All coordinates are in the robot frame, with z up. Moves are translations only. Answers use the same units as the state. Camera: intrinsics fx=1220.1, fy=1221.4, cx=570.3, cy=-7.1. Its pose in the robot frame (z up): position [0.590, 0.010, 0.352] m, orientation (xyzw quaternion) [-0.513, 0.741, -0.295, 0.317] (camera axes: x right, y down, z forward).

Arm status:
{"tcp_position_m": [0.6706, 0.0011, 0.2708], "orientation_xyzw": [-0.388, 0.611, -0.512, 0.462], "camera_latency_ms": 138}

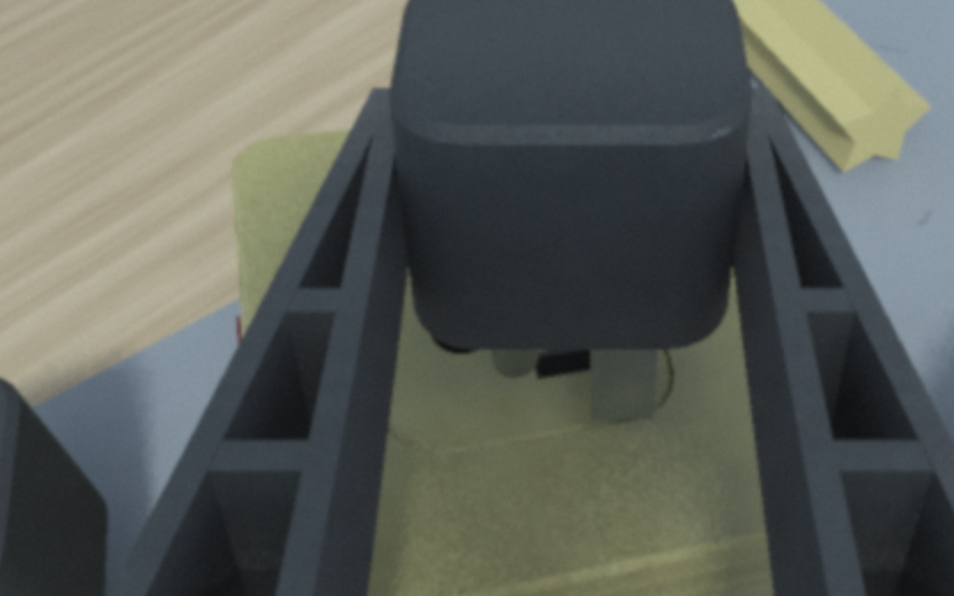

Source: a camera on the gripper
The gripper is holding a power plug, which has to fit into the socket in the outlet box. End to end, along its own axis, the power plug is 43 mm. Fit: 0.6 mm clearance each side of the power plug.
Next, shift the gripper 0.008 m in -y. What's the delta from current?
[0.0000, -0.0080, 0.0000]
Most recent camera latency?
138 ms
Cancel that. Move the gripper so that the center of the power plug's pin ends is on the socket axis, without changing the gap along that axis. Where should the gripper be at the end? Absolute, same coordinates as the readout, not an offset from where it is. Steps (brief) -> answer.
Now at [0.6706, 0.0011, 0.2708]
Move by [0.0099, 0.0035, 0.0011]
x: 0.6706 + 0.0099 = 0.6805
y: 0.0011 + 0.0035 = 0.0046
z: 0.2708 + 0.0011 = 0.2719
Answer: [0.6805, 0.0046, 0.2719]
